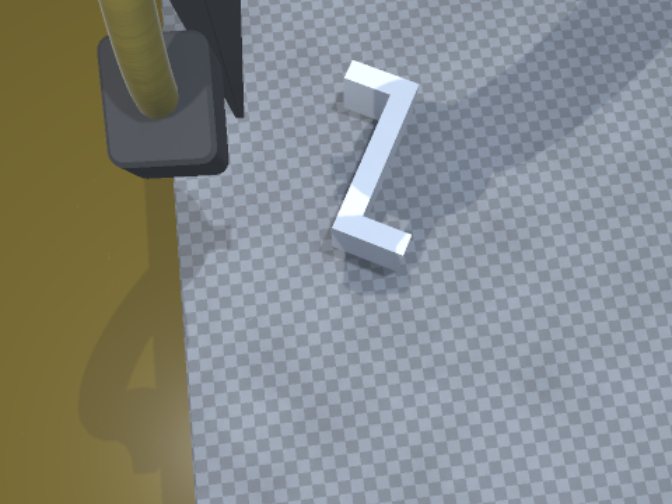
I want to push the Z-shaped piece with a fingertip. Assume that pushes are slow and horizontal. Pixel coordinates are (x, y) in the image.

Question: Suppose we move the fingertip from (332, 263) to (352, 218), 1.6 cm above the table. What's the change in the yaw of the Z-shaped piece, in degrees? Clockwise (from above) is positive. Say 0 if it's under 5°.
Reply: 0
